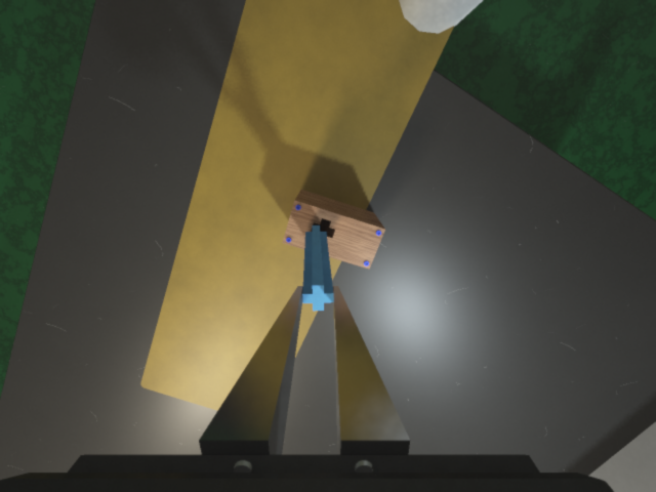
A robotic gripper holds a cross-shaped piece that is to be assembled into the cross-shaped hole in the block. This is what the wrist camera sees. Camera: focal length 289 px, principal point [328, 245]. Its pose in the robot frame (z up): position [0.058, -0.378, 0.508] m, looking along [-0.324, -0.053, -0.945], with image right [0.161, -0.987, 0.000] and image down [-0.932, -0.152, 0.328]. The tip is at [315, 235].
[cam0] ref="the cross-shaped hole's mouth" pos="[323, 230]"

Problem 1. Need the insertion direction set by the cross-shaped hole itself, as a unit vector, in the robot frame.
[0.00, 0.00, -1.00]

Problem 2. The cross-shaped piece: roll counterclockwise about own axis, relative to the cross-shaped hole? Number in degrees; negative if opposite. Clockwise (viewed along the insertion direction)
18

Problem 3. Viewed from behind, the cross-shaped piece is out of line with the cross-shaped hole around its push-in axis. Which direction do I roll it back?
Clockwise

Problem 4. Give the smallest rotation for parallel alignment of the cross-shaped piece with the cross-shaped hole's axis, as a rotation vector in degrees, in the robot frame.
[-4, 6, 0]

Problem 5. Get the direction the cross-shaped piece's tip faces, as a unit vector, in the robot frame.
[0.11, 0.07, -0.99]

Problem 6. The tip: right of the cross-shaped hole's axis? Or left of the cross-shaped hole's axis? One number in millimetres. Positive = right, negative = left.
-6.7

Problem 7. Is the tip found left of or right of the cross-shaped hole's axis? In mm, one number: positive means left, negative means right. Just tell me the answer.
6.7

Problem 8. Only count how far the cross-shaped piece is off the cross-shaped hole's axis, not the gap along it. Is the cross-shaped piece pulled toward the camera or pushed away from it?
pushed

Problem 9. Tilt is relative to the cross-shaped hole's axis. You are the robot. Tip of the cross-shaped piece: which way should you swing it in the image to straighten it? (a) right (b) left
a

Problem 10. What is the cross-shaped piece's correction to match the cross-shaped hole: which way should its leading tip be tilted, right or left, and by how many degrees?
Right, 4 degrees

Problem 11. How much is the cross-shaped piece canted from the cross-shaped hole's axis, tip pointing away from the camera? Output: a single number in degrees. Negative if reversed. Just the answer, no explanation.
-7

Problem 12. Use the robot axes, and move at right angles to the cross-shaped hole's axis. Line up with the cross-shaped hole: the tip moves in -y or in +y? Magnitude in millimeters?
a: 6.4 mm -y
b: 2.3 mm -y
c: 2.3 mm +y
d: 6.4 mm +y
a
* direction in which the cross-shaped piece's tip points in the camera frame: [-0.05, -0.44, 0.90]
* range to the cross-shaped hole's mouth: 29.3 cm
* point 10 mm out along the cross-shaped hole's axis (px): [322, 233]

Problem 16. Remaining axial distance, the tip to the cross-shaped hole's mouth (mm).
Can't tell exactly from this far: probably 0 to 23 mm. A closer look would help.
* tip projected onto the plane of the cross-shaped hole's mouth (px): [316, 234]
